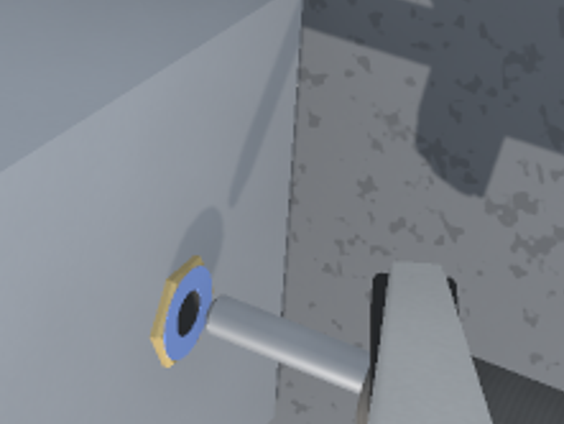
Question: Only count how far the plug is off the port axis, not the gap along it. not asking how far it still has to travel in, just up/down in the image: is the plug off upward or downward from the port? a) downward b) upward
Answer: b

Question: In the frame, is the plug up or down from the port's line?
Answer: It's up from the line in the frame.

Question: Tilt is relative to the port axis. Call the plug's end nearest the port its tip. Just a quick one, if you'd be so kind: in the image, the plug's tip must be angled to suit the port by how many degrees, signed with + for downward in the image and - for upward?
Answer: +4.0°

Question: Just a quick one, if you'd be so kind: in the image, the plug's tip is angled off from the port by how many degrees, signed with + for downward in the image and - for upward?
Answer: -4.0°

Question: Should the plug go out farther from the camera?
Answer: No

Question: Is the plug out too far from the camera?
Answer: Yes
